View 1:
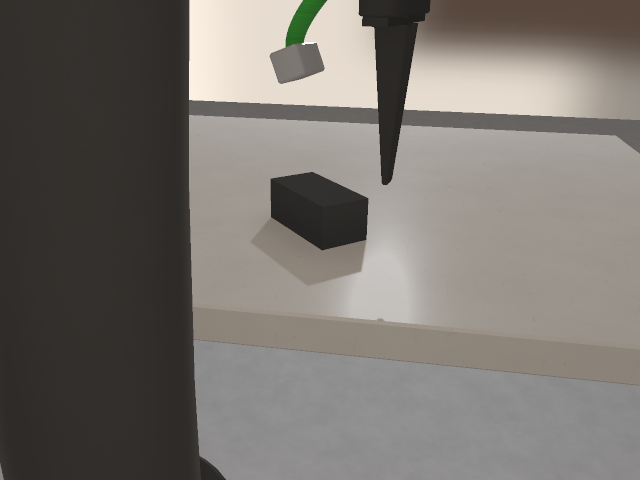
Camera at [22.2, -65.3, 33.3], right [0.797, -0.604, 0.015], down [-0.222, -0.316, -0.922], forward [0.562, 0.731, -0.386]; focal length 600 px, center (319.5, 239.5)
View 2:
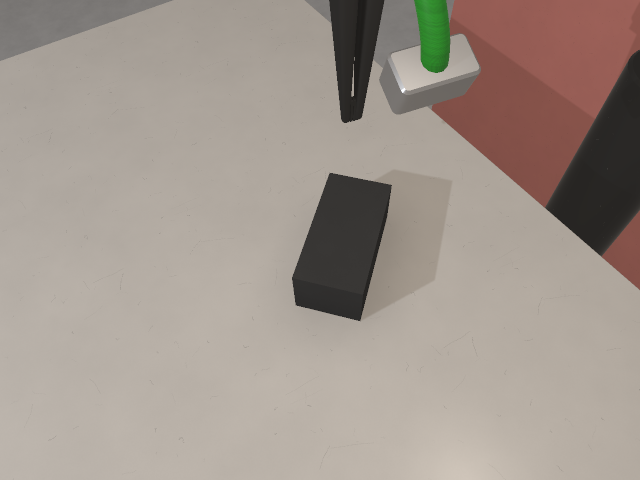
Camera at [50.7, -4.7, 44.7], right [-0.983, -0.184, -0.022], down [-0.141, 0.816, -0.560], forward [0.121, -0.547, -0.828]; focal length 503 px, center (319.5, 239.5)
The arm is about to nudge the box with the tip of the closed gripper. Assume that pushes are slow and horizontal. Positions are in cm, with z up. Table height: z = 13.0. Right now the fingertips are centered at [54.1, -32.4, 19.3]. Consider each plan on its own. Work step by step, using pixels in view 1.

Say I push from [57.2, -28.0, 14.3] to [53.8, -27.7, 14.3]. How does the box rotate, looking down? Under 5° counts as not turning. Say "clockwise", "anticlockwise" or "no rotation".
Center of mass: [316, 208]
Path: [375, 217] to [344, 223]
Looking along the push, its line passes 3.3 cm left of the center of mass.
Pushing on the left turns it clockwise.
Answer: clockwise

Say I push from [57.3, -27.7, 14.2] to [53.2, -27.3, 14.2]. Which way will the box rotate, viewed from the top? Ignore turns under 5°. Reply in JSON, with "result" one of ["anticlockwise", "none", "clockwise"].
Center of mass: [316, 208]
Path: [373, 217] to [336, 225]
Looking along the push, its line passes 3.0 cm left of the center of mass.
Pushing on the left turns it clockwise.
Answer: {"result": "clockwise"}

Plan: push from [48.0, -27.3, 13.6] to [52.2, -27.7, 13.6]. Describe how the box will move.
Center of mass: [316, 208]
Path: [286, 245] to [330, 235]
Looking along the push, its line passes 3.4 cm right of the center of mass.
Pushing on the right turns it counterclockwise.
Answer: It slides, and turns counterclockwise by about 20° (seen from above).

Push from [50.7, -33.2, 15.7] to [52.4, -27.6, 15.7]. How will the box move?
Center of mass: [316, 208]
Path: [359, 236] to [331, 212]
The line of the push goes through the center of mass.
That leaves almost no lever to turn it.
Answer: It slides along with almost no turn.

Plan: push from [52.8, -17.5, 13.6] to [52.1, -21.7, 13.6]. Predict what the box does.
Center of mass: [316, 208]
Path: [272, 202] to [289, 216]
Looking along the push, its line passes 1.6 cm right of the center of mass.
Pushing on the right turns it counterclockwise.
Answer: It slides, and turns counterclockwise by about 15° (seen from above).

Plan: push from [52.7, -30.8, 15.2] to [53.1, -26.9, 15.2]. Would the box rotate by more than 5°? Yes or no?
Center of mass: [316, 208]
Path: [358, 227] to [332, 213]
The line of the push goes through the center of mass.
That leaves almost no lever to turn it.
Answer: No
